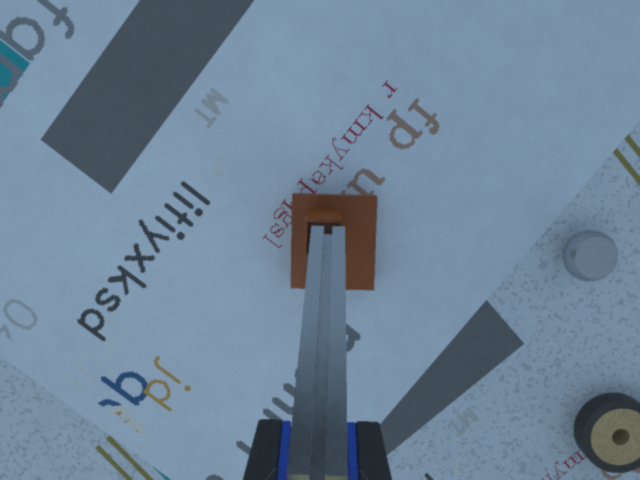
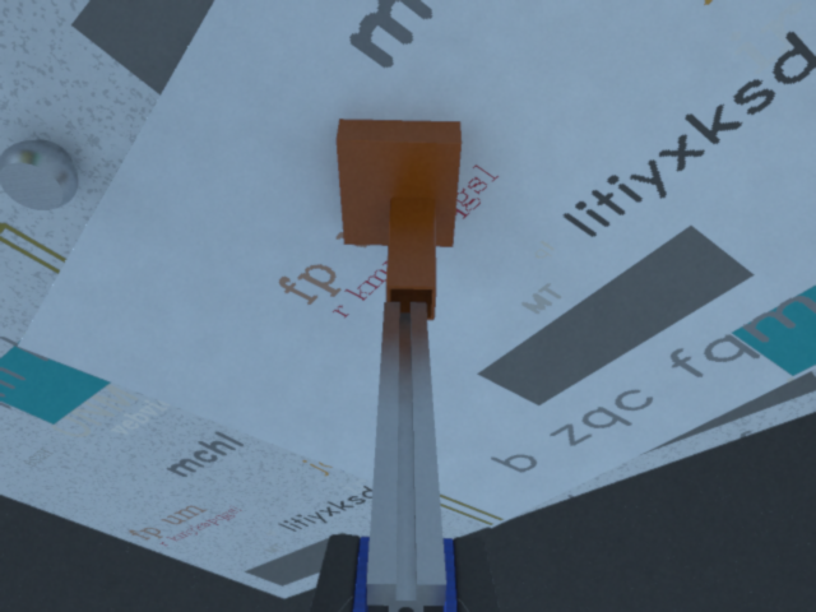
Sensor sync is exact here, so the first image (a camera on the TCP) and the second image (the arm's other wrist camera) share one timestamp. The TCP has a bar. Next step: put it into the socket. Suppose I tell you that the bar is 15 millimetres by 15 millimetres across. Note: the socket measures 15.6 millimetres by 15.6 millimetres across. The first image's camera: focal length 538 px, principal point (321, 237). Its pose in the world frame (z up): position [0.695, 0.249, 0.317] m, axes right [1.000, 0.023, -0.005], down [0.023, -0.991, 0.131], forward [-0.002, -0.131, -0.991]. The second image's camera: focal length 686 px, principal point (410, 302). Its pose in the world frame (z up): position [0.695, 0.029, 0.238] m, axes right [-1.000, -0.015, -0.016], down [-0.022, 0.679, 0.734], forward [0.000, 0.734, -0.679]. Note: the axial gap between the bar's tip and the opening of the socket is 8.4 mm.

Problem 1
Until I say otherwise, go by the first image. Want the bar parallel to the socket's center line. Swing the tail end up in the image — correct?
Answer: Yes
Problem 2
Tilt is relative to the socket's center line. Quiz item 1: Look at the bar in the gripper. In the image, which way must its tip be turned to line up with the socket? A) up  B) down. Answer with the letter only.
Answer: B
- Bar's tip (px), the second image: (404, 321)
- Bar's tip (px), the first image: (327, 240)
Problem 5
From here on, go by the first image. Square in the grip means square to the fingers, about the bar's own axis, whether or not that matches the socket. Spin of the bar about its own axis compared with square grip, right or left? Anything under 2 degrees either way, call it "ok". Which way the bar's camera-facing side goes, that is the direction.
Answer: ok
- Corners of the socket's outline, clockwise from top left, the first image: (307, 221), (340, 222), (339, 255), (306, 254)
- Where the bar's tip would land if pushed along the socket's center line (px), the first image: (327, 238)
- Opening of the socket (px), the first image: (323, 238)
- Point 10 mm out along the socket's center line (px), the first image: (323, 241)
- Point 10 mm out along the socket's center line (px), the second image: (410, 324)
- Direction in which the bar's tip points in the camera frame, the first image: [0.03, -0.50, 0.87]
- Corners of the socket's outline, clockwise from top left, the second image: (389, 288), (432, 289), (431, 318), (389, 317)
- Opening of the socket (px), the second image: (410, 303)
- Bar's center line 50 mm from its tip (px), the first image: (324, 307)
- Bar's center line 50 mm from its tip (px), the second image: (405, 396)
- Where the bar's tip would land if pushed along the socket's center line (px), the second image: (405, 304)
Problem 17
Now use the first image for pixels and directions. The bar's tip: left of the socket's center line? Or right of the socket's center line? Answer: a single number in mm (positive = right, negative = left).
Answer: 2.1
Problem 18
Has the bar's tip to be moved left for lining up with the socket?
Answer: Yes
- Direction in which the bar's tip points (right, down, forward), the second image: [-0.01, -0.42, 0.91]
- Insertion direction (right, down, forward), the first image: [0.01, -0.13, 0.99]
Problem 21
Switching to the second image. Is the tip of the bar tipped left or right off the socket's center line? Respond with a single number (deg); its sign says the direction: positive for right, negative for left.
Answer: -1
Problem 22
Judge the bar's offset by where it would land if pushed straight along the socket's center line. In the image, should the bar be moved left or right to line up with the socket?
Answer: Right
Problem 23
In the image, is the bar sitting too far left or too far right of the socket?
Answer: Left
